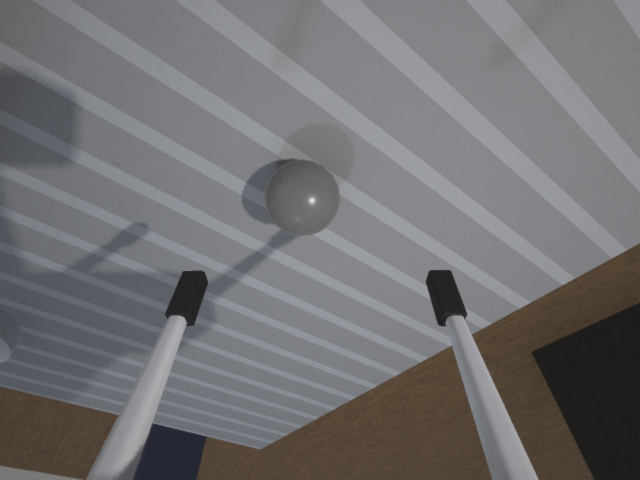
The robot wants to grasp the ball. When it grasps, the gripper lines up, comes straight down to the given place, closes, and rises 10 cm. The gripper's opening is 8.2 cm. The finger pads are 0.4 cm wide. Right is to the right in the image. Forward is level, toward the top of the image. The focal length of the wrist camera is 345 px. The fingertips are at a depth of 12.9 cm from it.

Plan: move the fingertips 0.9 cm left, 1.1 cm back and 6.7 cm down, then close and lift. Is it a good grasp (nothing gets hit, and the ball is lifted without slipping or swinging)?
Yes

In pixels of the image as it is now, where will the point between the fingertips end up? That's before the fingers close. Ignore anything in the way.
(301, 198)

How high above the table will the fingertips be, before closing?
2.4 cm

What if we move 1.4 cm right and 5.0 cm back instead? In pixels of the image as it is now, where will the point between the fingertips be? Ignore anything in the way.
(346, 348)

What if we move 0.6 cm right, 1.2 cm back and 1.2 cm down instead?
(331, 274)
